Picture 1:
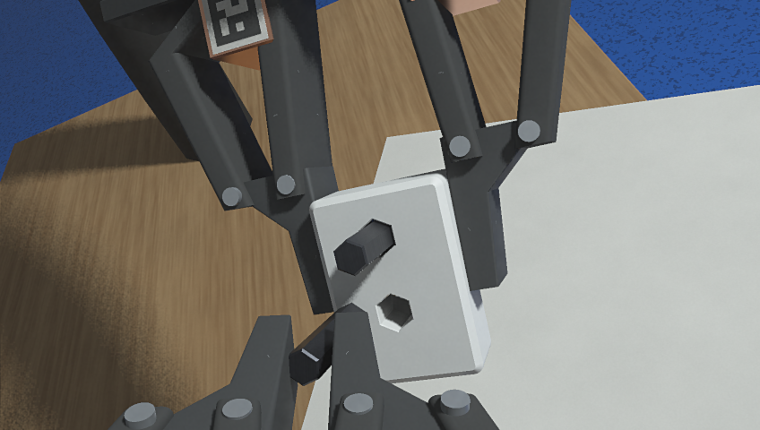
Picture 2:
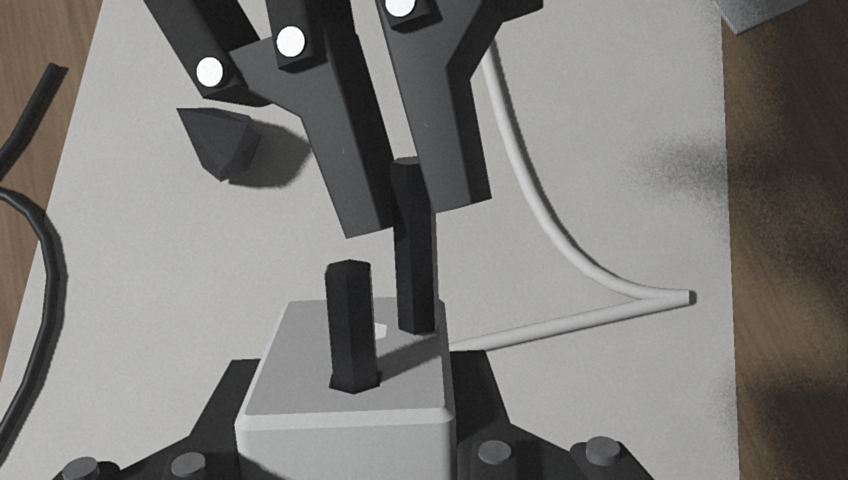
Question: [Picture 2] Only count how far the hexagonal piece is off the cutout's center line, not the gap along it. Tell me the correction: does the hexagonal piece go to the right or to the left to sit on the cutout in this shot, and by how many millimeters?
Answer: To the left, 10.0 millimeters
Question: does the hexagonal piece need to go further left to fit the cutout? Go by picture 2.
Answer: yes
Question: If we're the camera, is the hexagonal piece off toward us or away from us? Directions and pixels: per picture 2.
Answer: toward us
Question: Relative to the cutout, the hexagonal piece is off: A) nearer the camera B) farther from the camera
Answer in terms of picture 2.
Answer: A
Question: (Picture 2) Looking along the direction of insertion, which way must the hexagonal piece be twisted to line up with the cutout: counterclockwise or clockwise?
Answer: counterclockwise
